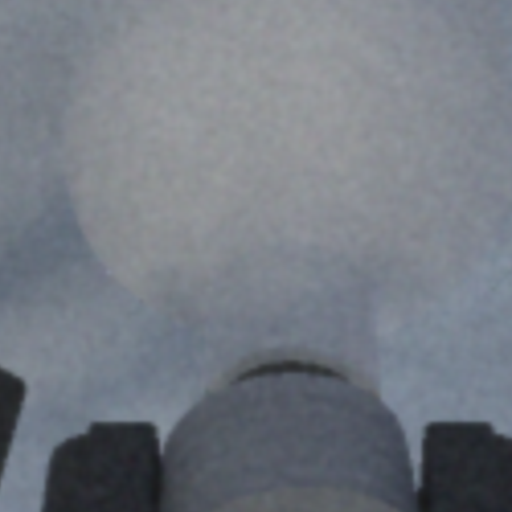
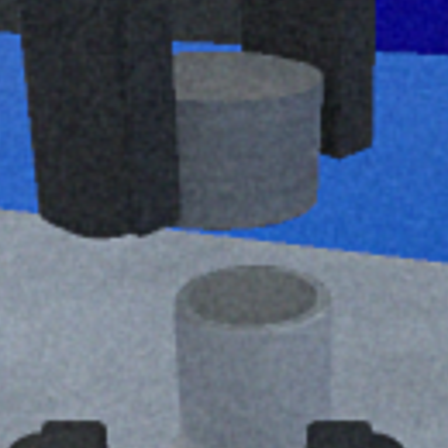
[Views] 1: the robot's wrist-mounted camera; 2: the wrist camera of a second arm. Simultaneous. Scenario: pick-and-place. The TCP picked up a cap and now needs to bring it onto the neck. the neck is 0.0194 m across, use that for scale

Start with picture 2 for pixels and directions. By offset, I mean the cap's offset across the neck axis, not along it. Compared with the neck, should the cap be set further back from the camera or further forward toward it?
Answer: Further forward
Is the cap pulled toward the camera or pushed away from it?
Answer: pushed
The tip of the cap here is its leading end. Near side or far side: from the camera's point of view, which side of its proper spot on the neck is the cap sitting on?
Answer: Far side
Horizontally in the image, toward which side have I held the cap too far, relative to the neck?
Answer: The left.
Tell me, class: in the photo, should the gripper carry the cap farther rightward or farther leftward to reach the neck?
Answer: It should carry it farther rightward.
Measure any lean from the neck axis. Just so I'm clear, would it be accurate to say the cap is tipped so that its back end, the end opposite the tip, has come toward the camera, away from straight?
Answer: No
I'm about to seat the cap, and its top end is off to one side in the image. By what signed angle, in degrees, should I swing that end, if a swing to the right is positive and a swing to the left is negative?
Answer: -3°
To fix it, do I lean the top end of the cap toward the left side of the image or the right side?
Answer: Left side
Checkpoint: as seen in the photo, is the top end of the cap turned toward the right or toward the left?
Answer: right
